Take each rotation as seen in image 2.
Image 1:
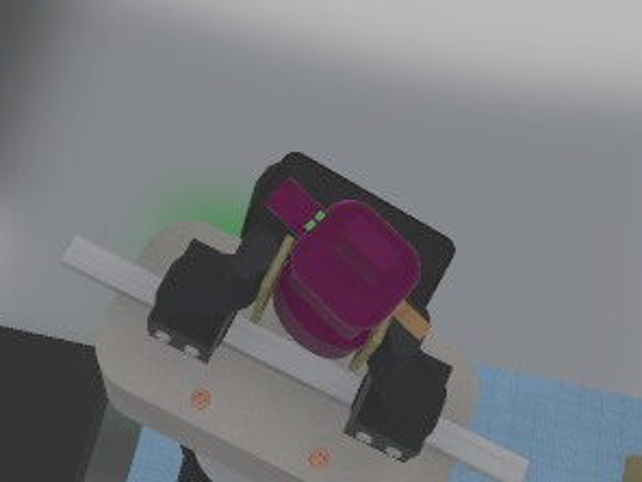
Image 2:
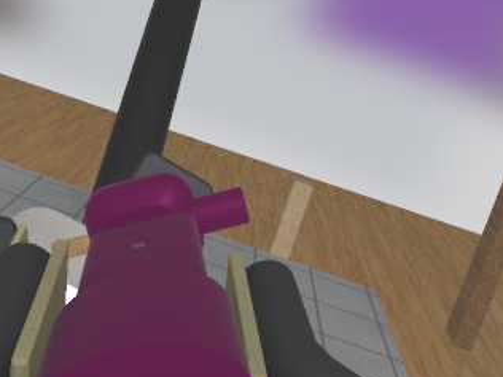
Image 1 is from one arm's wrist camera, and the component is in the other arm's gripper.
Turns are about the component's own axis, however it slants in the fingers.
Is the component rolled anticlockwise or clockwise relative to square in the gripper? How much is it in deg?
Anticlockwise, 18°
